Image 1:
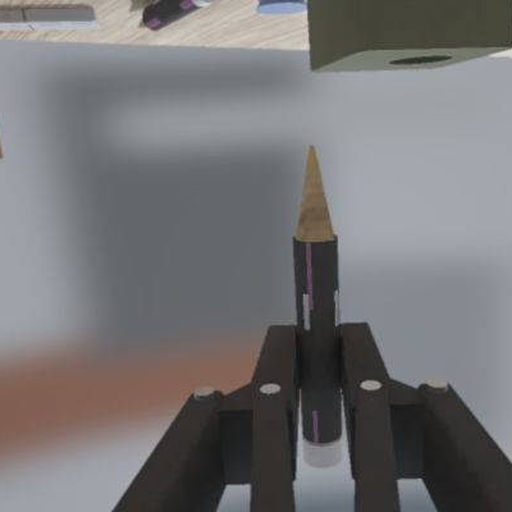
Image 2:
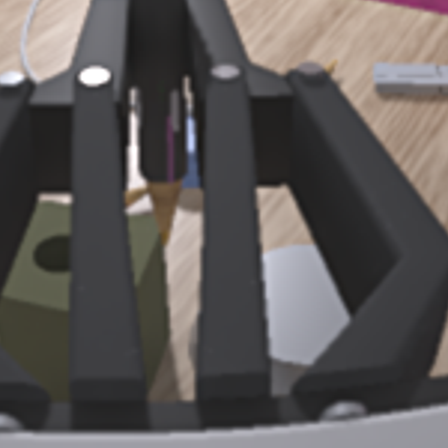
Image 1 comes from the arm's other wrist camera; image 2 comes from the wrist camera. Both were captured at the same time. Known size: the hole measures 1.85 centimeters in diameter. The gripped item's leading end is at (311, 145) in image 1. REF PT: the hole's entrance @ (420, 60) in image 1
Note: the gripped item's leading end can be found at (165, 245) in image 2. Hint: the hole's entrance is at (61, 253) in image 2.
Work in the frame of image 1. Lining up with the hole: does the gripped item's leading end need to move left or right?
Right
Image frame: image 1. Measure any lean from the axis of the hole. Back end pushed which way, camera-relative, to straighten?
Toward the camera.
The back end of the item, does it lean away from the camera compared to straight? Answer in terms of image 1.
Yes
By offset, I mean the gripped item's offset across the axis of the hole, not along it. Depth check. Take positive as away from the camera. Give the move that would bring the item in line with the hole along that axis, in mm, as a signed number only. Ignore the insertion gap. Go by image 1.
+24.7
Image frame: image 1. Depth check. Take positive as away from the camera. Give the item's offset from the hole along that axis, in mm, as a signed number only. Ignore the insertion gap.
-24.7
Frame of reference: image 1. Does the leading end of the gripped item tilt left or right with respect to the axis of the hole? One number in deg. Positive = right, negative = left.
2
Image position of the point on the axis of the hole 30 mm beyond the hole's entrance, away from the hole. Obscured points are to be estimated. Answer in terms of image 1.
(421, 164)
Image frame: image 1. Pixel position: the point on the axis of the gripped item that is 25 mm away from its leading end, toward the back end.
(315, 236)
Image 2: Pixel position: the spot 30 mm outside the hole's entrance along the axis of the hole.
(48, 179)
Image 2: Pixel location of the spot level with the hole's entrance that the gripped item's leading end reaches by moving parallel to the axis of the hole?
(169, 299)
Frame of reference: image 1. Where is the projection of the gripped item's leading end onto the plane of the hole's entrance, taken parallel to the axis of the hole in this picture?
(306, 58)
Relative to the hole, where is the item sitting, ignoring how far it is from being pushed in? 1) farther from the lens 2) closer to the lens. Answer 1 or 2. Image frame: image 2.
2
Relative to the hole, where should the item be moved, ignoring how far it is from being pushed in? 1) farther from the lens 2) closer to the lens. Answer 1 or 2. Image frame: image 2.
1
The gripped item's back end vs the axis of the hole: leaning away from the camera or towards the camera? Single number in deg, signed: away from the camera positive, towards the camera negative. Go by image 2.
3
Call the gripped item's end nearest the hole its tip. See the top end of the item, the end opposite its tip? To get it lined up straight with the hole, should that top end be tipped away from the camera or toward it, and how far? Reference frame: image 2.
Toward the camera, 3 degrees.
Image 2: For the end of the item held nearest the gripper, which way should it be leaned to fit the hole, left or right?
left
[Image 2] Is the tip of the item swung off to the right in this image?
No.
